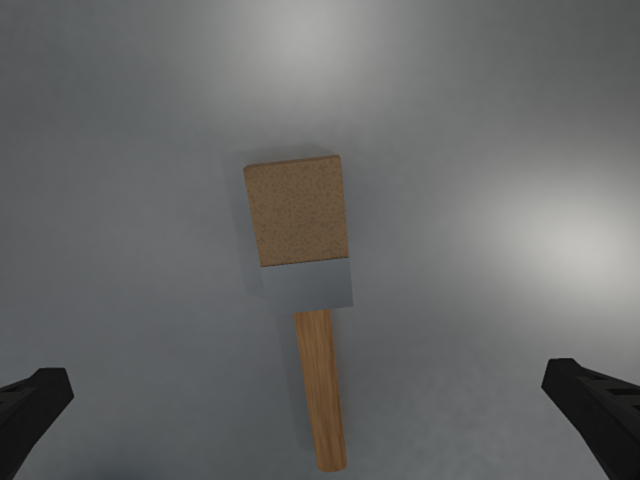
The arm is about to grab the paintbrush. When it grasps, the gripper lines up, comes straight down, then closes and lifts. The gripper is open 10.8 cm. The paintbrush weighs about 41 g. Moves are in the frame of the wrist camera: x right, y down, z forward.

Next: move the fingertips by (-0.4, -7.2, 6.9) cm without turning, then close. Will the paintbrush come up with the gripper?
No

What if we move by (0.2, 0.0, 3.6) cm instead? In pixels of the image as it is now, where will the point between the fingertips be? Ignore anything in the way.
(320, 334)

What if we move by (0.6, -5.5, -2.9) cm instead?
(351, 75)

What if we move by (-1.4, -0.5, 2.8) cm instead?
(270, 323)

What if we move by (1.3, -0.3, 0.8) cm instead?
(365, 352)

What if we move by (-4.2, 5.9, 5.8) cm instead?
(210, 467)
